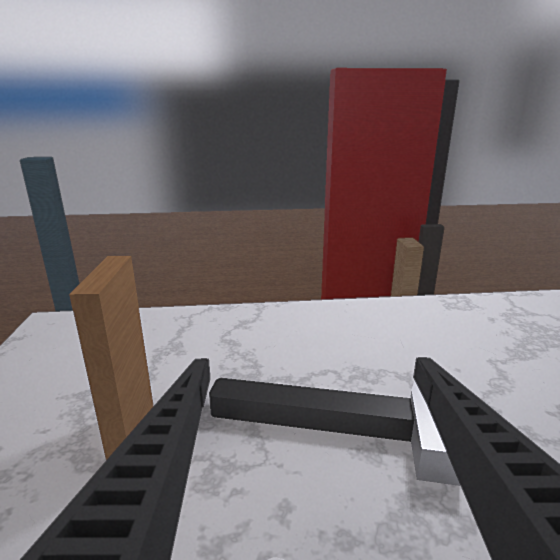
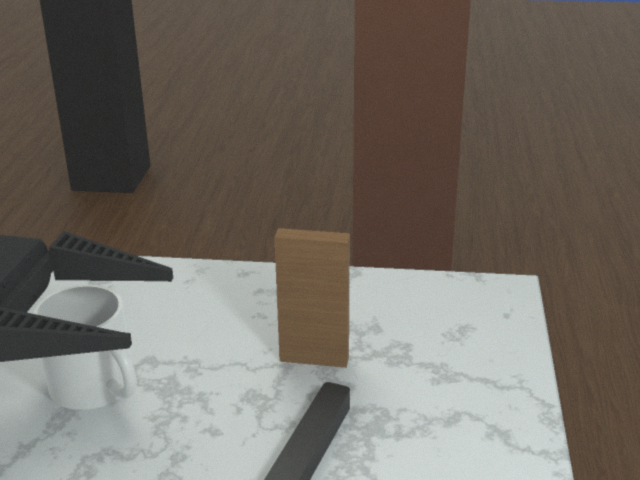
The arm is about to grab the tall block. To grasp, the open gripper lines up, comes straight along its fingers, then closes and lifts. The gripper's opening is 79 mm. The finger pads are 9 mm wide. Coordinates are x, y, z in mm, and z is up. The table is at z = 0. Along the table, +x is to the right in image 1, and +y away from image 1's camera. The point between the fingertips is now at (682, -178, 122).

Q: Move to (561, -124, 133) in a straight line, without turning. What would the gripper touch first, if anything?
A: Nothing
